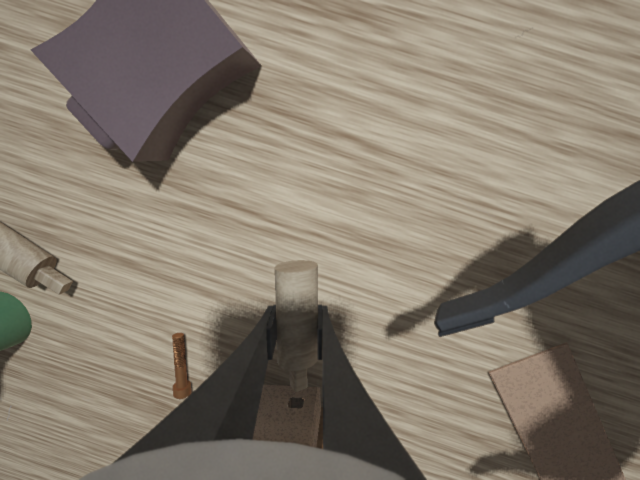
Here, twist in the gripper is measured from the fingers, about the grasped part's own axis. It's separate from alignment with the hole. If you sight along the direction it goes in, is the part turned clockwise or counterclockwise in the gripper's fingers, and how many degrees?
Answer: Counterclockwise, 31 degrees
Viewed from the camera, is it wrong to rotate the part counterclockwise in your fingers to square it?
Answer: Yes
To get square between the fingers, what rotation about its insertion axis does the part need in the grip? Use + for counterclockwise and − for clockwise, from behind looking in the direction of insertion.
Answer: -31°
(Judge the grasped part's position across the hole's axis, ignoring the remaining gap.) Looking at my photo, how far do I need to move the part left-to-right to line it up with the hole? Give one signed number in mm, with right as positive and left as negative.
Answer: -1.4 mm
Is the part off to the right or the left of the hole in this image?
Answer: The right
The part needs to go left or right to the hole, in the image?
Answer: Left
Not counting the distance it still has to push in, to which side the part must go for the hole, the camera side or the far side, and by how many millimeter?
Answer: To the far side, 2.0 mm.
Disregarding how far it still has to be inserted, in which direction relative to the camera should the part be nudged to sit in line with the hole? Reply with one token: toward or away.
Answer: away
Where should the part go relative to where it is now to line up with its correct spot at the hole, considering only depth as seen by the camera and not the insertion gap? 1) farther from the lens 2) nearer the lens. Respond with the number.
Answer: 1
